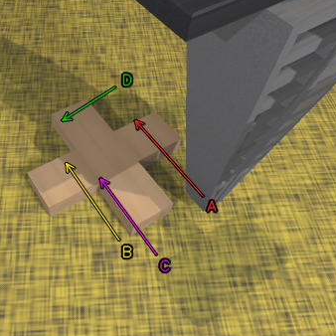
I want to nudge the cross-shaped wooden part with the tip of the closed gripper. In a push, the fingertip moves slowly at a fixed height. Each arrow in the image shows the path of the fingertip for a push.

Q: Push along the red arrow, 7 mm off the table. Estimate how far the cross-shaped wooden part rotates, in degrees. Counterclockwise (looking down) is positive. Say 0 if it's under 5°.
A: 35
